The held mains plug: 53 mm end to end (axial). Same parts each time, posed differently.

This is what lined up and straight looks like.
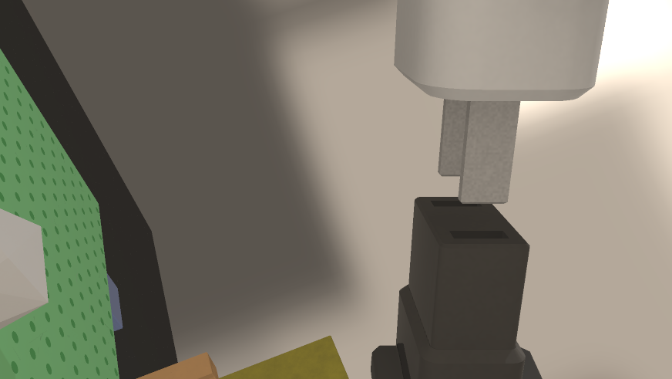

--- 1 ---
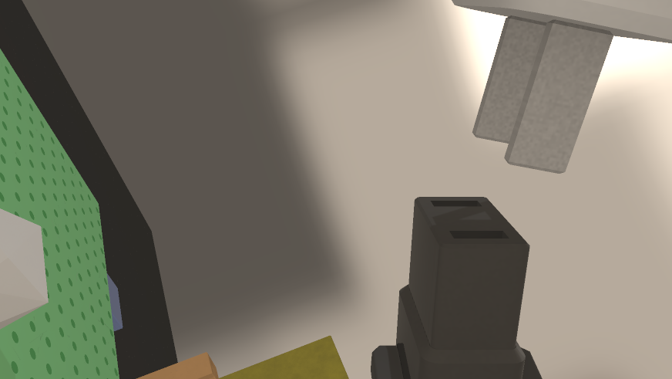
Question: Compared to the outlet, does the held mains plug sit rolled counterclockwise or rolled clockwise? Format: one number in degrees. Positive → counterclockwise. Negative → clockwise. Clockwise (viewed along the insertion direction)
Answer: 0.0

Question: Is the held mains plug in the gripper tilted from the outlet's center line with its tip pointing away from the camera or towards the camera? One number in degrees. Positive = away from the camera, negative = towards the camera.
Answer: -3.6

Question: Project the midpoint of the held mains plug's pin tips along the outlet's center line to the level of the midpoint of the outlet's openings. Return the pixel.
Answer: (500, 257)

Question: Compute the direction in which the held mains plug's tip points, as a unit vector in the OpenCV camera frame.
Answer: [-0.19, 0.92, 0.33]

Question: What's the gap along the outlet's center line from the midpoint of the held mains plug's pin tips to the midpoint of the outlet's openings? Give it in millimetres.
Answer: 14 mm

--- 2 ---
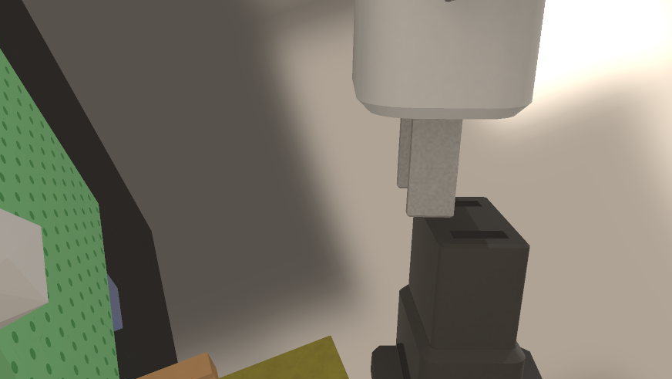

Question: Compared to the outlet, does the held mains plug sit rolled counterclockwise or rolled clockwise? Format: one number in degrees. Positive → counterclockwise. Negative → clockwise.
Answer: -2.9

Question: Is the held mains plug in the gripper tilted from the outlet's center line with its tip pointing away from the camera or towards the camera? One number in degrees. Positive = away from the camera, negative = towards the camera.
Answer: 0.0

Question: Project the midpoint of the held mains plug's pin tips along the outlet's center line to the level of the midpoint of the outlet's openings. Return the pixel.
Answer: (421, 216)

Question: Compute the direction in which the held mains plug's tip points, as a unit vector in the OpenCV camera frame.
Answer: [0.00, 0.94, 0.34]

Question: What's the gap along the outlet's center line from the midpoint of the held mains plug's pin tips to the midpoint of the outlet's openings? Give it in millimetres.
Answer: 2 mm

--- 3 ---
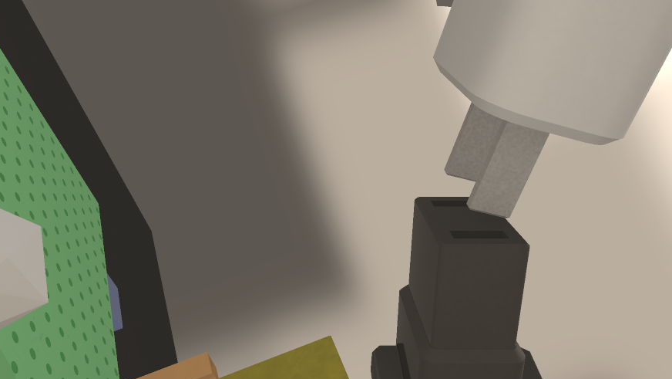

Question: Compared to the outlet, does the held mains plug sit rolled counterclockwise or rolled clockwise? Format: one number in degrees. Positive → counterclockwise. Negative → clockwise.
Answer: 3.1

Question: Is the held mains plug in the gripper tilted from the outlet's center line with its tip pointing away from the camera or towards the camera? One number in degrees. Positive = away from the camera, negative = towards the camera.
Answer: 1.0

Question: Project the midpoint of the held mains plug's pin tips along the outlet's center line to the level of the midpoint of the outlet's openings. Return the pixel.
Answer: (472, 207)

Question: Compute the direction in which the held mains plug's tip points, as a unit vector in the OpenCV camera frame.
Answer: [-0.26, 0.87, 0.42]

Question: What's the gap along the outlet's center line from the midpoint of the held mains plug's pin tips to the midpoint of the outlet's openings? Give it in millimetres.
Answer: 2 mm

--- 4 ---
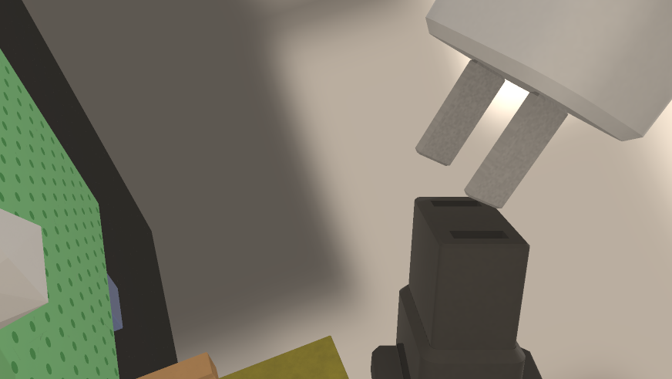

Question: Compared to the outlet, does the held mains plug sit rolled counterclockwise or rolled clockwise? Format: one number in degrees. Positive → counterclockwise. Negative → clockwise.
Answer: 23.3

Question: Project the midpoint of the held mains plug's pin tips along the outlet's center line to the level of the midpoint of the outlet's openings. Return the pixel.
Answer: (450, 225)

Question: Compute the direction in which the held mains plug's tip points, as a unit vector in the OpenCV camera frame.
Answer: [-0.47, 0.82, 0.32]

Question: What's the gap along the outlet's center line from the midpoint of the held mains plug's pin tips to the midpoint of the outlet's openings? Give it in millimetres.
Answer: 7 mm

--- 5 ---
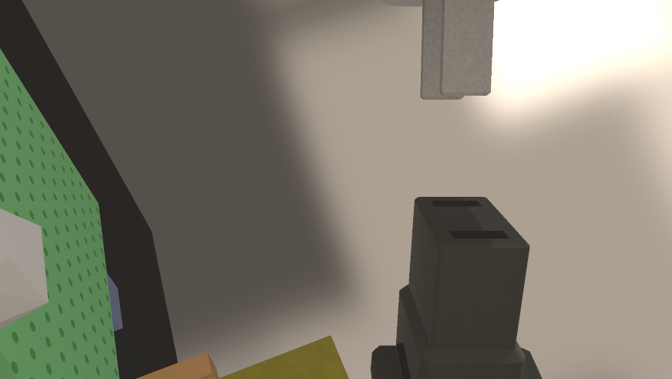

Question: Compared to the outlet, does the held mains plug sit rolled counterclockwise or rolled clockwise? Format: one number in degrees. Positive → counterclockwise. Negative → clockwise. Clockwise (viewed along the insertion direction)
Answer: 0.0

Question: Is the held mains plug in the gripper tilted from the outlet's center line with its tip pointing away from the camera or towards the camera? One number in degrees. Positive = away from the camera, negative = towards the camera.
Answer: -11.2

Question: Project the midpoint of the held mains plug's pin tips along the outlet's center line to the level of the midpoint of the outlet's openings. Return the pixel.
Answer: (442, 213)

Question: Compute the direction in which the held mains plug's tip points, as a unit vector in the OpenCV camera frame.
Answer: [0.00, 0.99, 0.15]

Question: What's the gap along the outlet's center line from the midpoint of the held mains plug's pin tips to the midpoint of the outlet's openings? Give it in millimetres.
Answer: 17 mm
